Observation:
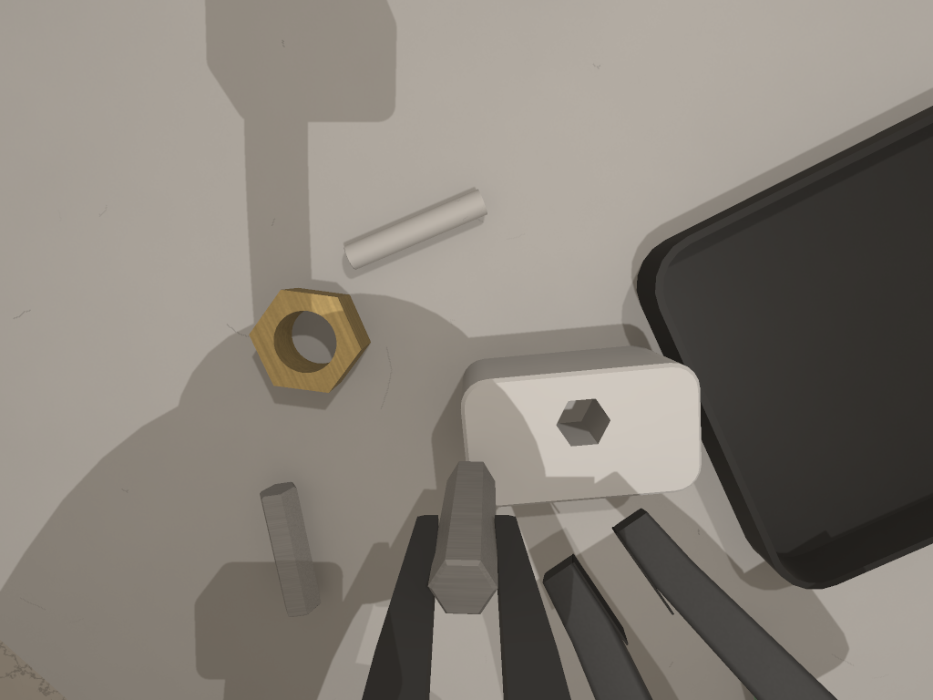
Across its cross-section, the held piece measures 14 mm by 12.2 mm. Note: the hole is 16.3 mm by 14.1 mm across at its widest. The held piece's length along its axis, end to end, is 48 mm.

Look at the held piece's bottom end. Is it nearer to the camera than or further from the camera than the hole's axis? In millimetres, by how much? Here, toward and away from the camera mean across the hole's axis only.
4.5 mm further

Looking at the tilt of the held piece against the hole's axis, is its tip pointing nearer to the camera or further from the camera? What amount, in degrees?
1° nearer

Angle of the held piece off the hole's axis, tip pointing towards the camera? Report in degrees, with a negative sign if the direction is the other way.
1

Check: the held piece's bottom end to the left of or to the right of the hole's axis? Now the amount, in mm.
36.6 mm left

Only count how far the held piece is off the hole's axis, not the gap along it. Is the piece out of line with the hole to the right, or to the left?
left

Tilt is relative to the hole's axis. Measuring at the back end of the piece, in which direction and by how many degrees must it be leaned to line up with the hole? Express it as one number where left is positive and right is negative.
-3°

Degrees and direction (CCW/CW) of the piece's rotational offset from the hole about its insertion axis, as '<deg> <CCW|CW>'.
5 CW

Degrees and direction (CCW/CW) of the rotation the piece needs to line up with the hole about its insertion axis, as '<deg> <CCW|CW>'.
5 CCW

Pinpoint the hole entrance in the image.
[583, 422]

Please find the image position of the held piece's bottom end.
[471, 479]

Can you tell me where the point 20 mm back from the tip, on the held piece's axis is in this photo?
[468, 515]

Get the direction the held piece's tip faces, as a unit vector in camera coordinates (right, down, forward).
[0.04, -0.20, 0.98]

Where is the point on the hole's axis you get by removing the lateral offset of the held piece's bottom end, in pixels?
[587, 428]

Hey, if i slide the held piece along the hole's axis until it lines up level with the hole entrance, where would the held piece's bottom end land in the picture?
[471, 472]
